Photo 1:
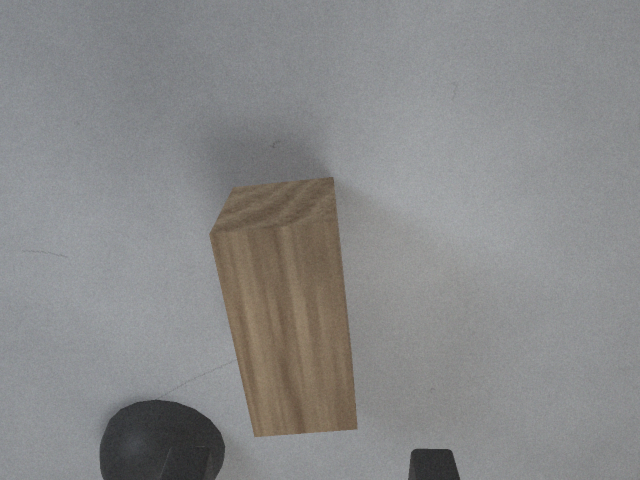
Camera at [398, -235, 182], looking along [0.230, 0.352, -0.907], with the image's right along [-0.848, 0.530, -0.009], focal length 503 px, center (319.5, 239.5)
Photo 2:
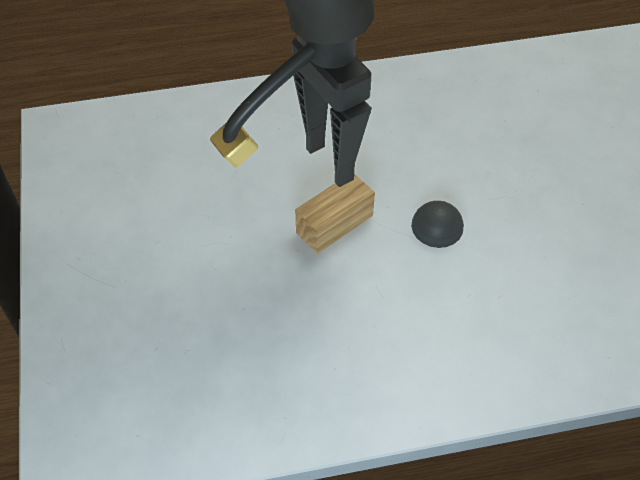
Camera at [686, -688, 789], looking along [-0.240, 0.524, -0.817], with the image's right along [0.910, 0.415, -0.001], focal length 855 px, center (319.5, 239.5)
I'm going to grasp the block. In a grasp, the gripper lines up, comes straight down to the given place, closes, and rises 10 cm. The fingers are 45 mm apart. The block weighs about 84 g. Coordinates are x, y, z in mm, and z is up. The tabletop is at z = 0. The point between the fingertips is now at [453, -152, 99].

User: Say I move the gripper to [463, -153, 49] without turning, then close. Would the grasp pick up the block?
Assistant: No

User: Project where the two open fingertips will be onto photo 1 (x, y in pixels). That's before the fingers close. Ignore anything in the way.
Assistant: [218, 355] and [355, 357]

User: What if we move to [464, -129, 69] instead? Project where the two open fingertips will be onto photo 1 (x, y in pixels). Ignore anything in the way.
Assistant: [251, 450] and [397, 451]

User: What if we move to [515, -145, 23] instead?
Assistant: [140, 383] and [250, 384]

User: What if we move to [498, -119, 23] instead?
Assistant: [212, 409] and [320, 410]

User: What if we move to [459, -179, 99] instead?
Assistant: [118, 410] and [325, 412]
